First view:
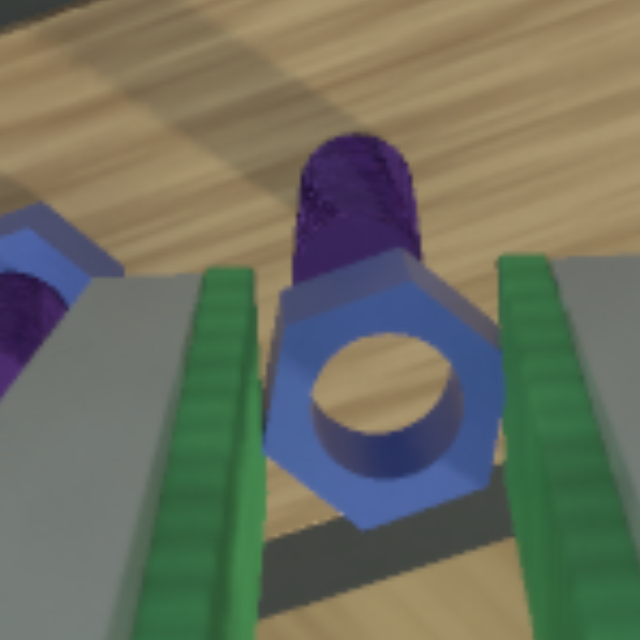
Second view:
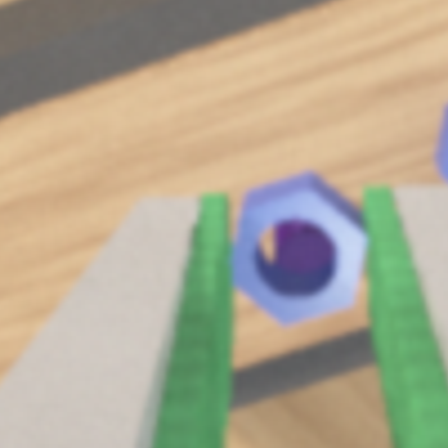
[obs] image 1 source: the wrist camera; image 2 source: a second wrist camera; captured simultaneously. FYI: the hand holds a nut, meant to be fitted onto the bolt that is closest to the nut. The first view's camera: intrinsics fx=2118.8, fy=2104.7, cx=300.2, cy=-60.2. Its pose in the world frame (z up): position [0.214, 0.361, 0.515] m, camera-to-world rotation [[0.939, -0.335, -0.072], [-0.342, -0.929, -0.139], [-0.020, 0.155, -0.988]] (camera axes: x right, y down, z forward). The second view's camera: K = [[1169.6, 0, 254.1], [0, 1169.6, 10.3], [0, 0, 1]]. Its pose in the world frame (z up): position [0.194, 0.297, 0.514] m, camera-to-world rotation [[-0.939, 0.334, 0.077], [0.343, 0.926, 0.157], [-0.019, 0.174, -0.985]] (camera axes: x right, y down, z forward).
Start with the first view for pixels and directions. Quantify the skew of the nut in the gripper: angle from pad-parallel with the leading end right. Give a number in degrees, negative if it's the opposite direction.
-4
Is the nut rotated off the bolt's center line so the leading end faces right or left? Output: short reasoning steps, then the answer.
Leading end at [377, 364]
10 mm back along its center line: [397, 453]
If it were straight, that would be at [381, 453]
The difference has a component of 16.2 px right
At about 25.5 px/mm, that's 16.2 / 25.5 = 0.6 mm
Its back end leans asin(0.6 / 10) = 3° that way, so its leading end points left
Answer: Left
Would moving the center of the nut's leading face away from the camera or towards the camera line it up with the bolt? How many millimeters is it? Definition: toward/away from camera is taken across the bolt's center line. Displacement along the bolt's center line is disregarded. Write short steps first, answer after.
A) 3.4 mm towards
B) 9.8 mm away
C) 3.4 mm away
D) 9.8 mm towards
The first view: leading end at [377, 364], bolt at [358, 275]
The second view: leading end at [299, 234], bolt at [309, 264]
Let g be the gap along the axis, d the offset away from the first view's camera, and s the offset to the right in the first view
s ≈ 0.7 mm
In the first view it looks 3.9 mm out along the axis: 0.31 g + 0.95 d - 0.01 s = 3.9
In the second view it looks -2.3 mm out along the axis: 0.38 g - 0.92 d - 0.03 s = -2.3
Solving: g = 2.2 mm, d = 3.4 mm
Answer: A
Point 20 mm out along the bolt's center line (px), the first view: [361, 451]
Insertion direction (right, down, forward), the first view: [0.02, -0.16, 0.99]
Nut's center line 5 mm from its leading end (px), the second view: [296, 258]
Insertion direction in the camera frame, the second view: [0.02, -0.17, 0.98]
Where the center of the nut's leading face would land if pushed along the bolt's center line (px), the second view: [299, 224]
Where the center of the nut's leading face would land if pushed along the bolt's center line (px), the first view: [376, 347]
